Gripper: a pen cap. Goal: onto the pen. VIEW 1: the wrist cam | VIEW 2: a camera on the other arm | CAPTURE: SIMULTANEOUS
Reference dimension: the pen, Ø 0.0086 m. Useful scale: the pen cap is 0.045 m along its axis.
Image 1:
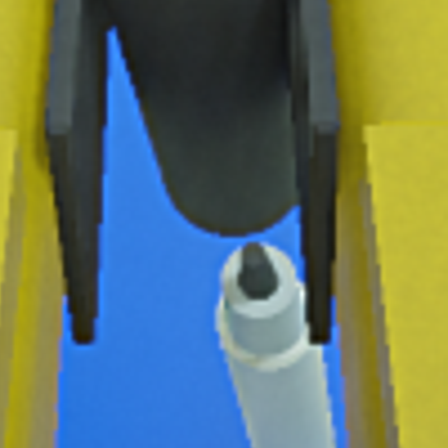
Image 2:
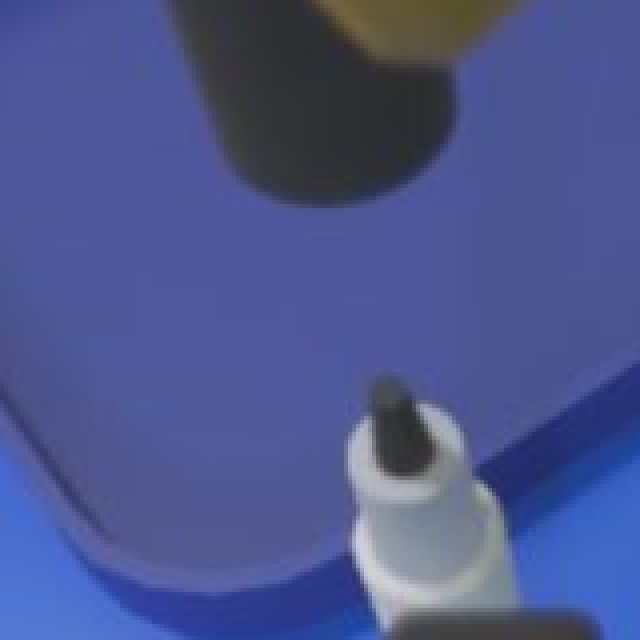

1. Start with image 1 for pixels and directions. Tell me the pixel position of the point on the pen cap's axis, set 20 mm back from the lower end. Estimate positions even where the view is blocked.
[211, 64]
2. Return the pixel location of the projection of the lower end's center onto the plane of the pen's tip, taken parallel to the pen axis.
[256, 271]
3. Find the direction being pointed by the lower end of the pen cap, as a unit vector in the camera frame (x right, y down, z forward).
[0.18, 0.56, 0.81]
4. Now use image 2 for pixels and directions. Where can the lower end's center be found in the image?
[336, 113]
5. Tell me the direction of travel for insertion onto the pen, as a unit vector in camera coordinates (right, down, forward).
[-0.02, 0.52, 0.86]
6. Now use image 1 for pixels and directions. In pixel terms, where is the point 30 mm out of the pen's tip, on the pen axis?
[226, 128]
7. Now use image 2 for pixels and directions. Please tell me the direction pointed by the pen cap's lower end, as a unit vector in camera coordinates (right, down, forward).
[-0.02, 0.51, 0.86]
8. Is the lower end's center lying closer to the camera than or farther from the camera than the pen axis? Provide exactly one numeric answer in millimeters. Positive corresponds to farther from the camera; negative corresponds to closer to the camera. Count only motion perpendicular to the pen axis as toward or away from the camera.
0.9
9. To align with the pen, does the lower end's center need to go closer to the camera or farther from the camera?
Closer
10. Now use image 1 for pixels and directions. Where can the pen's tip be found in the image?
[253, 253]
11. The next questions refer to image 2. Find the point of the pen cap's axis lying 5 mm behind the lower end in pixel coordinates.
[319, 48]
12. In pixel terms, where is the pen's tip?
[387, 391]
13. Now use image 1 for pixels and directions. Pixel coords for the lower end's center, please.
[234, 168]
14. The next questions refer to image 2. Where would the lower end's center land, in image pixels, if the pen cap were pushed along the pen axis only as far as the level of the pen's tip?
[407, 373]
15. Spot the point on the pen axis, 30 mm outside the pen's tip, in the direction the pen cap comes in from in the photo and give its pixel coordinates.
[294, 76]
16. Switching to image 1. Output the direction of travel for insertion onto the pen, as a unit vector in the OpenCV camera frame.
[0.17, 0.56, 0.81]
